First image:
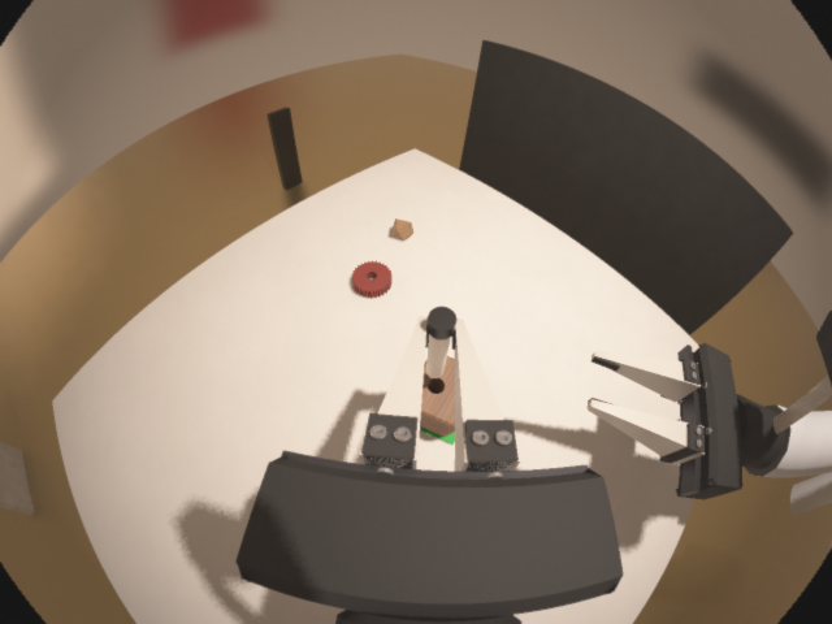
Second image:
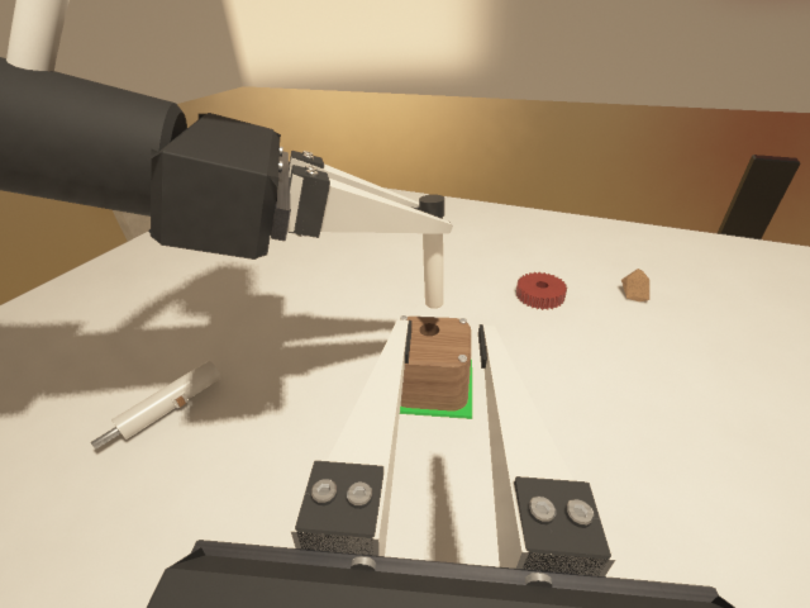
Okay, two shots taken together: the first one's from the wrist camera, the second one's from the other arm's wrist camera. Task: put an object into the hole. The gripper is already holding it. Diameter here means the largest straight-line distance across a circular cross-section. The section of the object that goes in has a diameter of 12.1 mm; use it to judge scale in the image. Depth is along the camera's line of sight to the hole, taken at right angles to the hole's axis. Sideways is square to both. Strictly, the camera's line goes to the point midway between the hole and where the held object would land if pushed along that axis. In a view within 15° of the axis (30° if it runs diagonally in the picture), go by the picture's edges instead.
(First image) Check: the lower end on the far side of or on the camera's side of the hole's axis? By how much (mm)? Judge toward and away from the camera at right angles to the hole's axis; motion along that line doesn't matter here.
far side, 3.3 mm

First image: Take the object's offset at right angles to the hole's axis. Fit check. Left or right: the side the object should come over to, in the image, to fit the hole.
Right

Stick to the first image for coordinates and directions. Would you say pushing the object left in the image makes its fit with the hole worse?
Yes

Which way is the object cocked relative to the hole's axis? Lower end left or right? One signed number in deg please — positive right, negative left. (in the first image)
4.4

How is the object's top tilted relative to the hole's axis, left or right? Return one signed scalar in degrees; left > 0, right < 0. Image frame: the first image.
4.4

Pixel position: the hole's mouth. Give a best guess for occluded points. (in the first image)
[436, 385]

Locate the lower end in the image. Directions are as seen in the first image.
[434, 370]

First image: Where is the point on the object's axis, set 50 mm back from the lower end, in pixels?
[439, 337]

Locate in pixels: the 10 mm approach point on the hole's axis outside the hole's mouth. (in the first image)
[438, 381]

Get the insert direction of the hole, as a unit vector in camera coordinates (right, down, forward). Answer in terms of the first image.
[-0.07, 0.56, 0.83]

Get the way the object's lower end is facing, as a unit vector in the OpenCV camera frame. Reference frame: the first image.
[0.01, 0.57, 0.82]

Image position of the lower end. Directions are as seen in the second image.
[434, 304]

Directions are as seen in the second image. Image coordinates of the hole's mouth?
[429, 329]

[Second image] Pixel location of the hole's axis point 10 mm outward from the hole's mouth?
[429, 317]

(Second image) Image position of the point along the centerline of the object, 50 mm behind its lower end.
[432, 231]

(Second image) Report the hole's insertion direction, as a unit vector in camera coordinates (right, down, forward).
[0.04, 0.80, 0.60]

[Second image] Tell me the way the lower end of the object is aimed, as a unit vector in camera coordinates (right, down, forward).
[0.06, 0.84, 0.53]

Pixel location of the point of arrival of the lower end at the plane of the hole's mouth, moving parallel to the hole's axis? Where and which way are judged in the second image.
[434, 325]

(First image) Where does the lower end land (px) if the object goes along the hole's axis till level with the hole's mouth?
[431, 379]
